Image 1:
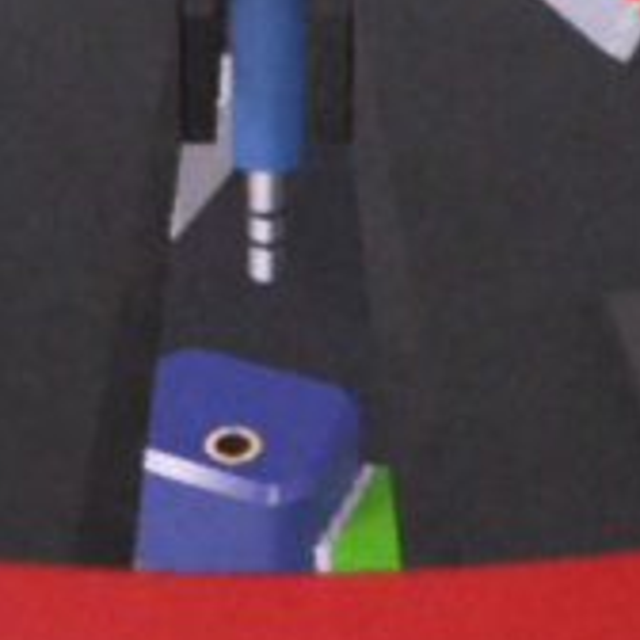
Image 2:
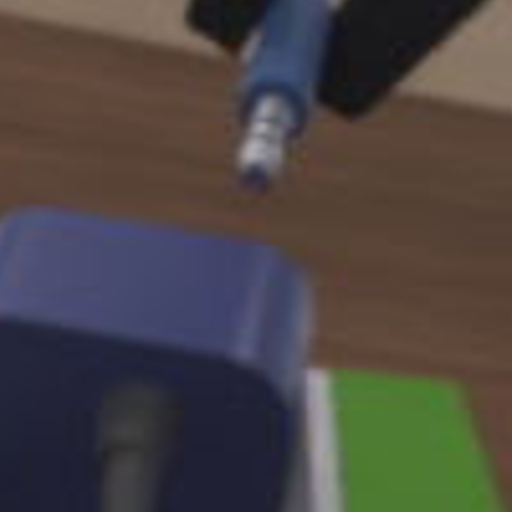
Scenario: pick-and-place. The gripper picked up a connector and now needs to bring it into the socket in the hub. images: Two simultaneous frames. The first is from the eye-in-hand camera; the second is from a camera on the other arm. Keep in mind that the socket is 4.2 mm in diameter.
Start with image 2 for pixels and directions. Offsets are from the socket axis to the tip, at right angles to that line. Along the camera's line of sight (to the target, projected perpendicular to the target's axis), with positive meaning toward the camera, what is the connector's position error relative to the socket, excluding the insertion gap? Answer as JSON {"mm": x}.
{"mm": -0.9}
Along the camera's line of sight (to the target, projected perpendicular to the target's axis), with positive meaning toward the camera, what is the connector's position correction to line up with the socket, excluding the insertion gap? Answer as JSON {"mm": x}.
{"mm": 0.9}
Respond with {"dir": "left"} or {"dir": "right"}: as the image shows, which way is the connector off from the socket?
{"dir": "right"}
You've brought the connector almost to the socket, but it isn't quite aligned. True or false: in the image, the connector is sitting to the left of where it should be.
False
